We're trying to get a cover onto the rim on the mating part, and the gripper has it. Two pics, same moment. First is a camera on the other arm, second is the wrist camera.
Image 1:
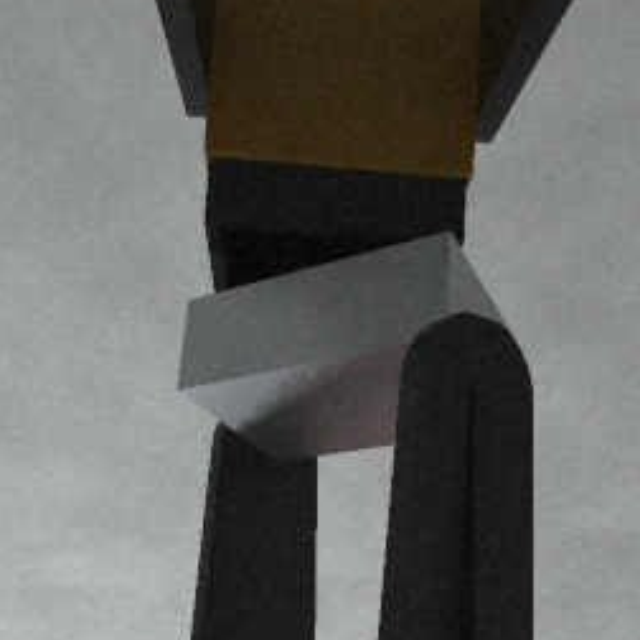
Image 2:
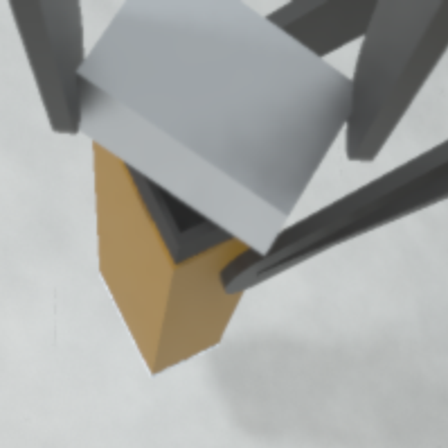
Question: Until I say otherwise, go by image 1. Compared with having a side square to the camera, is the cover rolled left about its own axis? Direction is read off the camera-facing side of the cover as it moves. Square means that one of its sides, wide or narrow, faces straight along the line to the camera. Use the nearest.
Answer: Yes

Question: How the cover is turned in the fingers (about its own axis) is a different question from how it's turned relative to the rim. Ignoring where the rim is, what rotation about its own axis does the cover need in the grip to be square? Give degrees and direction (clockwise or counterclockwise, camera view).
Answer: 26° counterclockwise

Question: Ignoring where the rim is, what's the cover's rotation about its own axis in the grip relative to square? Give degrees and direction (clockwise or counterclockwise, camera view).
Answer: 26° clockwise

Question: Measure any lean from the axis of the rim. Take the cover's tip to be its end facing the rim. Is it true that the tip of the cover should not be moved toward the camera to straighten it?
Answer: No

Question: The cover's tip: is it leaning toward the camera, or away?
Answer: away

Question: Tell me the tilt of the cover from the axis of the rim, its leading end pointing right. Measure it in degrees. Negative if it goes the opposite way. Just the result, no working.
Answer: 1

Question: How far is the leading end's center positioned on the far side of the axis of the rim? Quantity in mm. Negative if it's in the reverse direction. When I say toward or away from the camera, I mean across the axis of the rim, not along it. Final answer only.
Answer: -0.7

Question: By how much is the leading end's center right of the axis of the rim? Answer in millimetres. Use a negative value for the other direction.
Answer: 4.1

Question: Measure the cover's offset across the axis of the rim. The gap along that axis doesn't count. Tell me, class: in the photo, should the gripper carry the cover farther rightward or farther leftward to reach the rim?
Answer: It should carry it farther leftward.

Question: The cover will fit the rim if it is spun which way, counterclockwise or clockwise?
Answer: clockwise
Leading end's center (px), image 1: (354, 318)
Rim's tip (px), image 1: (329, 271)
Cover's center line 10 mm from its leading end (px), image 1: (349, 380)
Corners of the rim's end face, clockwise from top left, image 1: (204, 219), (464, 241), (434, 315), (215, 297)
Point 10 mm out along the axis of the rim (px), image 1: (325, 335)
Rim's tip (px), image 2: (189, 137)
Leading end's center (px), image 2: (207, 134)
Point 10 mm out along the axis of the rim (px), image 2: (195, 107)
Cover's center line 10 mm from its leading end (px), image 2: (219, 99)
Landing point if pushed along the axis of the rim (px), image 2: (203, 154)
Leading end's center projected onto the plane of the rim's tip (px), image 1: (357, 271)

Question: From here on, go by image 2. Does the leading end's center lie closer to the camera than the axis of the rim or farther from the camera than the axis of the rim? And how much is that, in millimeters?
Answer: 2.7 mm closer

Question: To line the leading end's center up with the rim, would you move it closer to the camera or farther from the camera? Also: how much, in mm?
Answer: 2.7 mm farther

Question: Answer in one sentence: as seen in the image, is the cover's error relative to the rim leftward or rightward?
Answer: Its error is rightward.

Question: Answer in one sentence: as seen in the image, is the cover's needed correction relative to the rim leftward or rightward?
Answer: Its needed correction is leftward.
